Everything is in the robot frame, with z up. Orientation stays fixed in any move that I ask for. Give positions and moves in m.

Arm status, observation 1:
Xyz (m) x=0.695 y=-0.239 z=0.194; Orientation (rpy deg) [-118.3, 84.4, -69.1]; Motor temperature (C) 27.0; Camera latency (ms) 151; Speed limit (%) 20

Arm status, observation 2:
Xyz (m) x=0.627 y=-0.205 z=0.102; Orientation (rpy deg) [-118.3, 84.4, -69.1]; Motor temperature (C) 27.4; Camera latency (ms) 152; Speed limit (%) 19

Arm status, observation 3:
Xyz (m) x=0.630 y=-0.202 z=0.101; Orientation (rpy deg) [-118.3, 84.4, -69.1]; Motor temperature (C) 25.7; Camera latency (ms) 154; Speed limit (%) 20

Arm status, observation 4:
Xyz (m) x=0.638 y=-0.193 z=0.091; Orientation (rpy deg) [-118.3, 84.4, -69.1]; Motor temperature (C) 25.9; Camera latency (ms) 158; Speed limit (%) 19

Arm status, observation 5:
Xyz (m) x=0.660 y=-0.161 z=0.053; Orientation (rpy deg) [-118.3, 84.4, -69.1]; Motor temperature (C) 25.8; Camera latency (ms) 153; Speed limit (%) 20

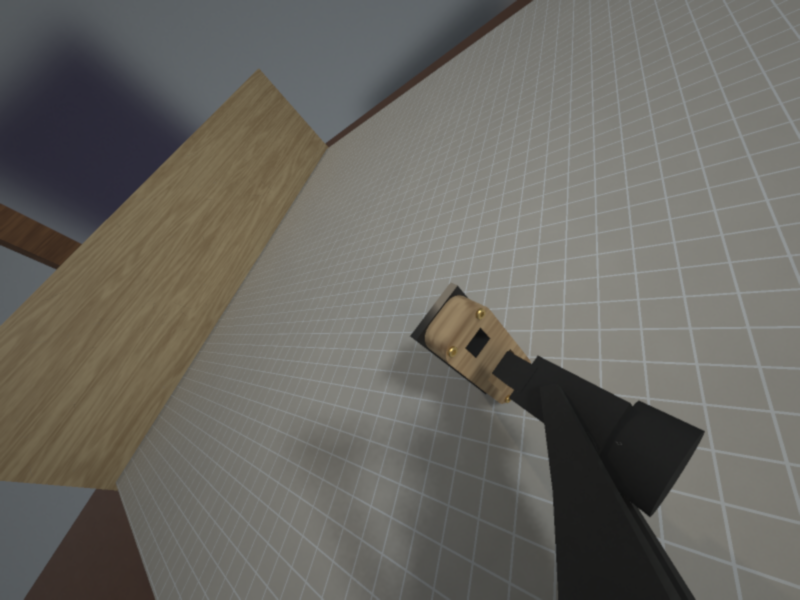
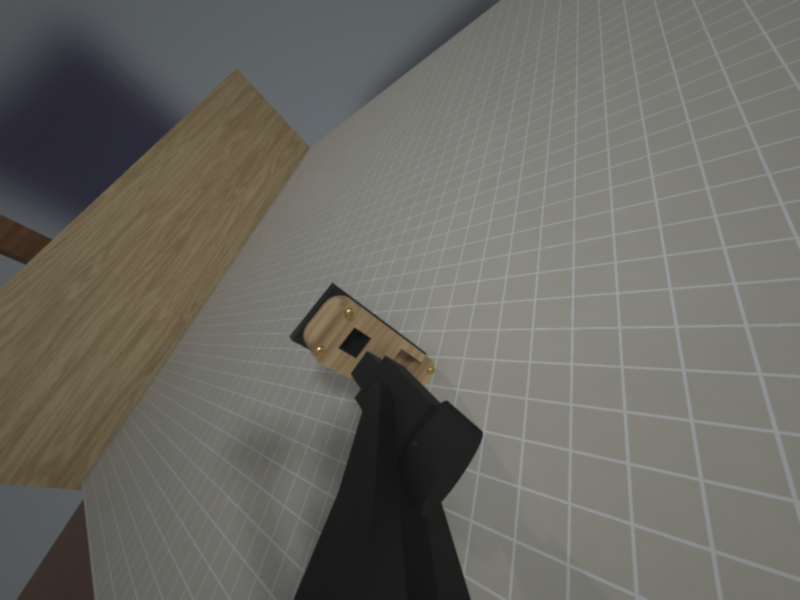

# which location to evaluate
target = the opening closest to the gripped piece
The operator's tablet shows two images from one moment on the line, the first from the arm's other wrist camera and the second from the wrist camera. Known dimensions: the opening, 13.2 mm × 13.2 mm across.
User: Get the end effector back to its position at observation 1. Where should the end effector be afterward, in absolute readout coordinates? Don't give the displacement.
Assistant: x=0.695 y=-0.239 z=0.194
